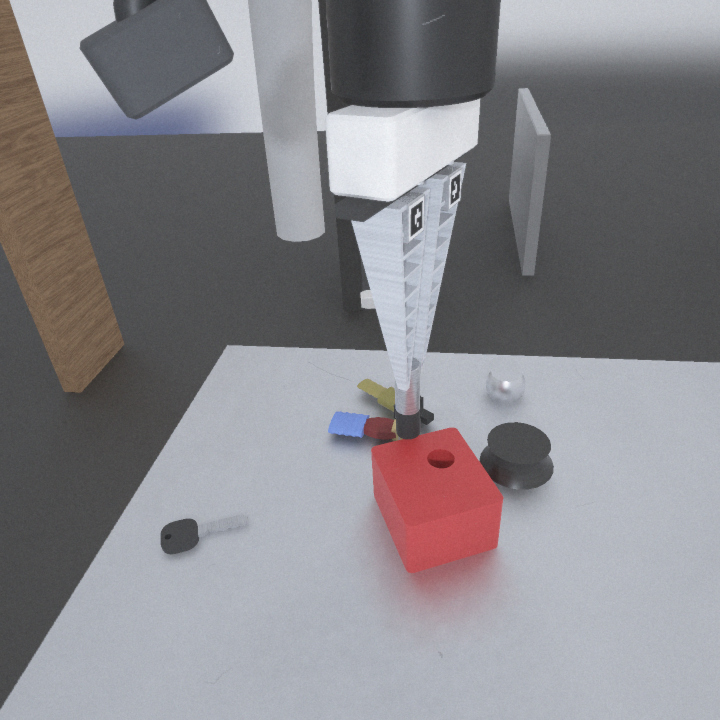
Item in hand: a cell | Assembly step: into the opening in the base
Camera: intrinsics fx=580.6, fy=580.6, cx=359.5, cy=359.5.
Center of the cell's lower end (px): (408, 431)
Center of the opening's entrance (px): (440, 458)
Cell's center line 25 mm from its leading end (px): (407, 399)
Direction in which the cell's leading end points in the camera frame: [0.06, 0.82, 0.57]
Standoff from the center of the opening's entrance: 3 mm
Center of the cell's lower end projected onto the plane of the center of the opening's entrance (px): (408, 435)
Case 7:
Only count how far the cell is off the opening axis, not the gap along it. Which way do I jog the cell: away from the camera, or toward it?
toward
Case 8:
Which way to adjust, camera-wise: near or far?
Near.
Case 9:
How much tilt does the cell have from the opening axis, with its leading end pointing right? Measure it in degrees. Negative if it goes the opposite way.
+0.3
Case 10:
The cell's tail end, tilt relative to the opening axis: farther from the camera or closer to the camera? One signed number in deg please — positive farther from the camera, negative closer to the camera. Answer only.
-1.2
